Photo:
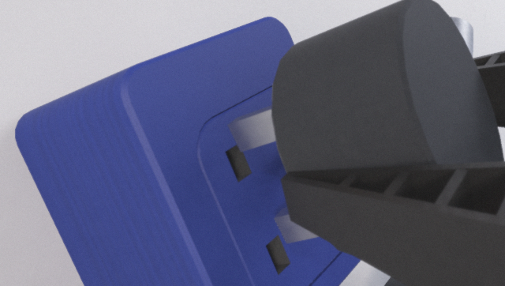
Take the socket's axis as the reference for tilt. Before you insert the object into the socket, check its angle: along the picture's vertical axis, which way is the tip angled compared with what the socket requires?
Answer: Down
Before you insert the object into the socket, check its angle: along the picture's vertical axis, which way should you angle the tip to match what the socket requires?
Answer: Up
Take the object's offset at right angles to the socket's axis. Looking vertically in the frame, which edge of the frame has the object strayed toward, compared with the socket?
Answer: The top edge
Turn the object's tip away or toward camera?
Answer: away
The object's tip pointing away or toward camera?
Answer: toward
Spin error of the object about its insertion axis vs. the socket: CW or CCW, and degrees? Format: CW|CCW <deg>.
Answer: CCW 4
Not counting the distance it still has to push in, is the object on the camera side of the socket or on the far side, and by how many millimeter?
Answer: On the camera side, 1.8 mm.
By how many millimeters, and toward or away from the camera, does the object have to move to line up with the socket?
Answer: 1.8 mm away from the camera.
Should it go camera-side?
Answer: No.
